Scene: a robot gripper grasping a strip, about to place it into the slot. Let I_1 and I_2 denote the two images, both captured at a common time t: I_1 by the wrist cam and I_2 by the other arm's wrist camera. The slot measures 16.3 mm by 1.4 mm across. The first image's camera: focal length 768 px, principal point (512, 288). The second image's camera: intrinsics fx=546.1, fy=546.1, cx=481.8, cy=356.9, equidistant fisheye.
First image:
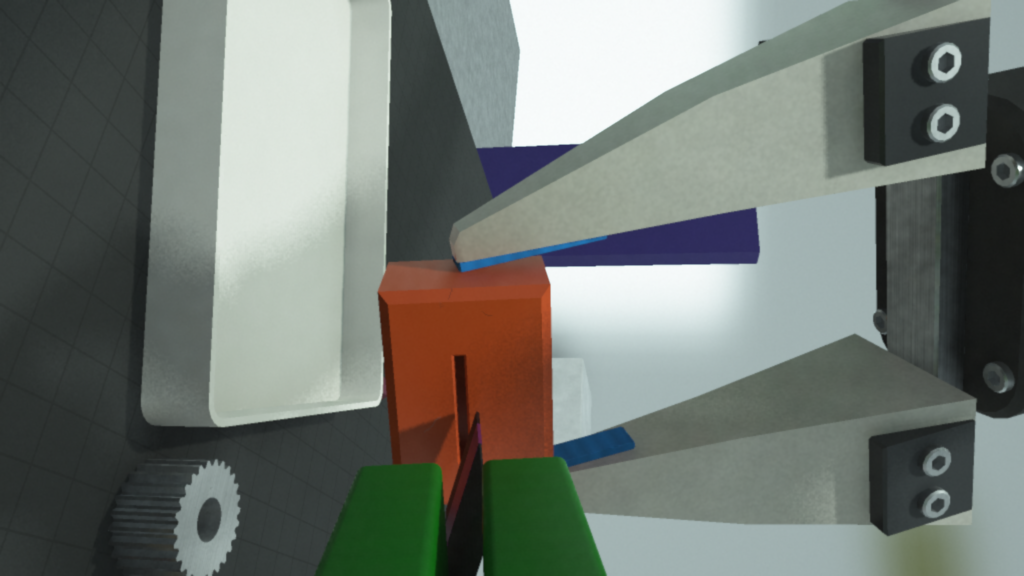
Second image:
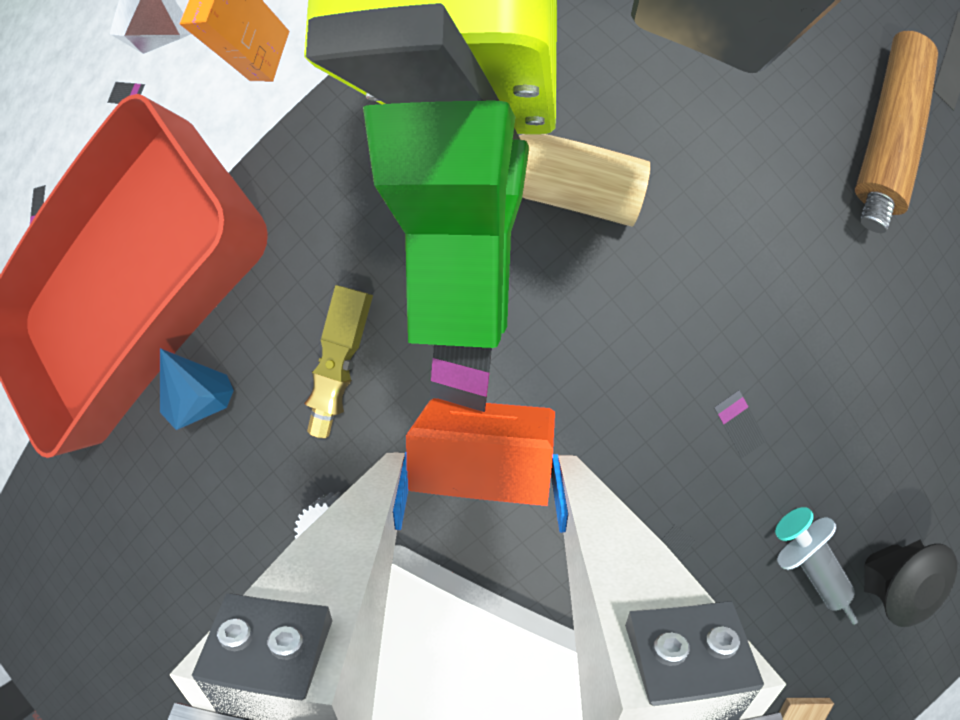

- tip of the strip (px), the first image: (462, 461)
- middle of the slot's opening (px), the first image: (461, 410)
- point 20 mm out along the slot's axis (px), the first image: (460, 490)
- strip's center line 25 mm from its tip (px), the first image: (465, 567)
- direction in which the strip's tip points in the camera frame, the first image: [-0.08, -0.24, 0.97]
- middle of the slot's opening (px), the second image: (483, 415)
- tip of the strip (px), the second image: (456, 403)
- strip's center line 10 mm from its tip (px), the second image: (460, 365)
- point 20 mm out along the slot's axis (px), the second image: (486, 335)
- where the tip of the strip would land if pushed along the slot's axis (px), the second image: (456, 412)
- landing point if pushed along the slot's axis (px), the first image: (462, 452)

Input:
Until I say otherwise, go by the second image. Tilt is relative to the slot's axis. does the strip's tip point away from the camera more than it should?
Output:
yes

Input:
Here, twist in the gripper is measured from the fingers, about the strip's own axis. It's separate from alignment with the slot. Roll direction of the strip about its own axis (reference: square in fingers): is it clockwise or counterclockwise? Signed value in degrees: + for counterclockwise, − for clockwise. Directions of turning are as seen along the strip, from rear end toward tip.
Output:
-19

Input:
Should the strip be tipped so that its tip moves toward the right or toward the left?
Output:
Its tip should move toward the right.

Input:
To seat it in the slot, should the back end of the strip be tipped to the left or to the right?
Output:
left

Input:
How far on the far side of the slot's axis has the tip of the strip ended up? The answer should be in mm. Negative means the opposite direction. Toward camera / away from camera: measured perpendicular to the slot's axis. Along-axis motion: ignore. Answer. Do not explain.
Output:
1

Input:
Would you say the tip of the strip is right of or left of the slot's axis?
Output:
left

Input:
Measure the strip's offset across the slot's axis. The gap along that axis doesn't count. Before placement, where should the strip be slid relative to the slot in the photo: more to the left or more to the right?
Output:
It should be slid more to the right.

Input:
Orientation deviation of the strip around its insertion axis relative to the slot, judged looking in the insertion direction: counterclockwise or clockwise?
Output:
clockwise

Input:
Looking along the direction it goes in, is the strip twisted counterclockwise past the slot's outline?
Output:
No.
